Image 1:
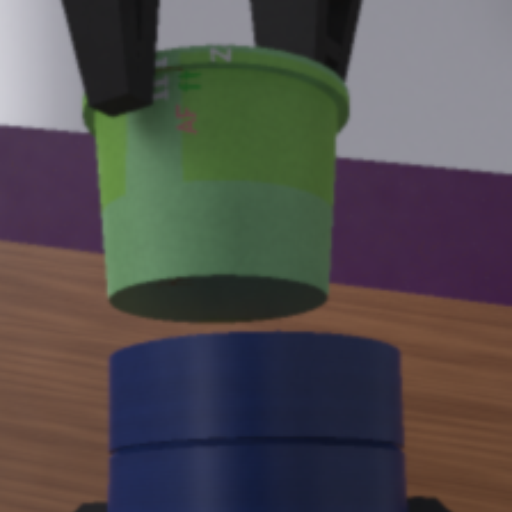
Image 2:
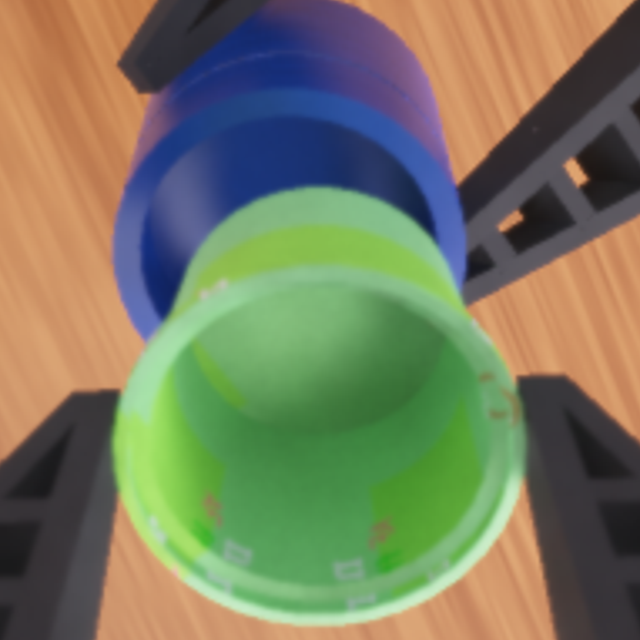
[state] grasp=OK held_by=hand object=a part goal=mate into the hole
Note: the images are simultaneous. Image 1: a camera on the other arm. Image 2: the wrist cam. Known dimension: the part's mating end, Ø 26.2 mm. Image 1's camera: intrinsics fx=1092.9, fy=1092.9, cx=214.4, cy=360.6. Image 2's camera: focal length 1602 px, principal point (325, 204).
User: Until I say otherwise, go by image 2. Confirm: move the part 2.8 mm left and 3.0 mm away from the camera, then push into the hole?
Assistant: No. That move goes the wrong way. Move the part 2.8 mm left and 3.0 mm toward the camera. Then push it straight in.
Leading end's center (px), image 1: (218, 301)
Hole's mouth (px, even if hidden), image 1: (253, 359)
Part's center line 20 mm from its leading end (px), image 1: (216, 142)
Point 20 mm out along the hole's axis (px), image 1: (250, 197)
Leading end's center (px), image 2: (318, 317)
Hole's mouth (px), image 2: (289, 256)
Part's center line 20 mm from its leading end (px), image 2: (319, 425)
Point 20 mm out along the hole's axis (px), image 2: (286, 353)
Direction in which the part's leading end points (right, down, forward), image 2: [-0.01, -0.38, 0.93]
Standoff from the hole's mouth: 7.1 mm
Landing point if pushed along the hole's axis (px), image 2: (317, 285)
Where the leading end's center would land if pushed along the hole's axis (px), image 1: (219, 359)
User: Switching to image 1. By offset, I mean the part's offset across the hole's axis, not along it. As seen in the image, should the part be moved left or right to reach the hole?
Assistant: Right
